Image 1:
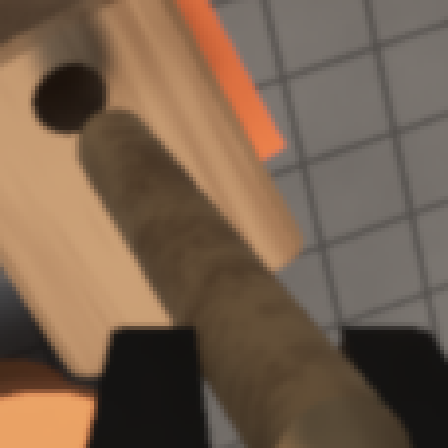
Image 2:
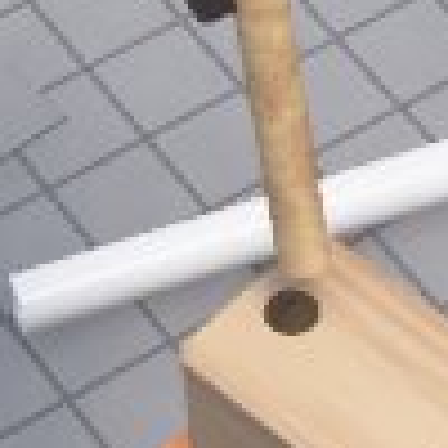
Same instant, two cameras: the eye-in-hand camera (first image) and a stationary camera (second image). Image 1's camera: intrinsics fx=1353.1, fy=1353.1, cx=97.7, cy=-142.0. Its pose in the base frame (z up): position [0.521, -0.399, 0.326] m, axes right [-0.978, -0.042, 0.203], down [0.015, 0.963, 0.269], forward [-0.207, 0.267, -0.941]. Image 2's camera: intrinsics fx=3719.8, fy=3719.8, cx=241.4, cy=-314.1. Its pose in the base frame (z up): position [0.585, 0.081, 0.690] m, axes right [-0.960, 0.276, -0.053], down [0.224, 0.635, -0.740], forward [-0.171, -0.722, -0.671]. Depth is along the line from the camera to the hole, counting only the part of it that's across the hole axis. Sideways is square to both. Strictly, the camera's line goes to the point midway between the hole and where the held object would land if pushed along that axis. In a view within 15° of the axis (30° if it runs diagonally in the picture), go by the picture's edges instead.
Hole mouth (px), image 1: (70, 99)
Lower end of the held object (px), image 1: (114, 147)
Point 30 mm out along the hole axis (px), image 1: (120, 217)
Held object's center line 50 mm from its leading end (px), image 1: (224, 302)
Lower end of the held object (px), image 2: (304, 259)
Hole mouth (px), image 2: (292, 312)
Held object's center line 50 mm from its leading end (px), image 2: (265, 28)
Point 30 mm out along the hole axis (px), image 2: (284, 202)
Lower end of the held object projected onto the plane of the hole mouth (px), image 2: (307, 308)
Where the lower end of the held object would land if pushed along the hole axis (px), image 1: (92, 98)

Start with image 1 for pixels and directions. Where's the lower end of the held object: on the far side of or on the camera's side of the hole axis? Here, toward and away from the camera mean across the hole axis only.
Far side

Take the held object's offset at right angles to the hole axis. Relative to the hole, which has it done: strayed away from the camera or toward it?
away

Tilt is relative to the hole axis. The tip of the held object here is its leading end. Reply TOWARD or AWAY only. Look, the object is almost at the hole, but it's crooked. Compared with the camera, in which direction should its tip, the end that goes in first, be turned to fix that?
TOWARD

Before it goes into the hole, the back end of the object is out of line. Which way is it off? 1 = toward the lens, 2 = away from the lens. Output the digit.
1

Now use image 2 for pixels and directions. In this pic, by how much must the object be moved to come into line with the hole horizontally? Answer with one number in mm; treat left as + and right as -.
+2.8 mm

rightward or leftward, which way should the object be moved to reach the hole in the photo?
leftward
